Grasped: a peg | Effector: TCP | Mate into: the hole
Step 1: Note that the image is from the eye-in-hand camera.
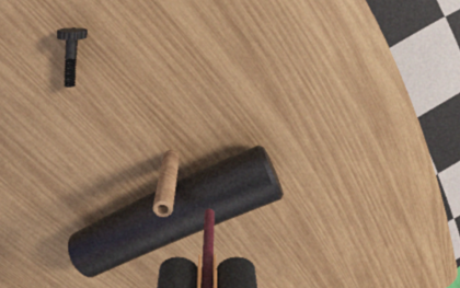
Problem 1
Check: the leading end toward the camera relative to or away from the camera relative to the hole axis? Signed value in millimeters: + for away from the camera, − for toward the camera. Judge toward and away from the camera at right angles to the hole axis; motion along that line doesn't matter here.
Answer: -6.2
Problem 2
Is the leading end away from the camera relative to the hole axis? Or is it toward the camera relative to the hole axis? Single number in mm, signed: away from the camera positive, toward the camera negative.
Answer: -6.2
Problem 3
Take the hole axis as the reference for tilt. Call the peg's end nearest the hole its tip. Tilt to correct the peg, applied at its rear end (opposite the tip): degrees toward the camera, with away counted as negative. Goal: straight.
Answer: -5°
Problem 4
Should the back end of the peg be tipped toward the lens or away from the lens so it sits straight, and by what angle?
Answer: Away from the lens, 5°
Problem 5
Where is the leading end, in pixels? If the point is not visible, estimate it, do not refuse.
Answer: [209, 212]
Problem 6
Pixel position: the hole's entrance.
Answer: [162, 209]
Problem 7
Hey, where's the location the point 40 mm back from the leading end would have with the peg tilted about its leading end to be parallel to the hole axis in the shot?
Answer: [209, 281]
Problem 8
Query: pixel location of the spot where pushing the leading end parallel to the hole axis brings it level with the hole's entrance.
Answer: [209, 201]
